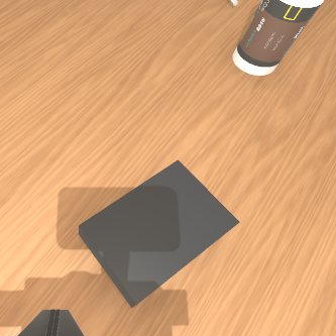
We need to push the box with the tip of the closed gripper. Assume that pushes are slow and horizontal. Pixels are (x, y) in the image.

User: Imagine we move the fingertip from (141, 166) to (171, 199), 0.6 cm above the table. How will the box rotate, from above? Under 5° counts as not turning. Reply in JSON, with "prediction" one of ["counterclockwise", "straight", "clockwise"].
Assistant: {"prediction": "clockwise"}
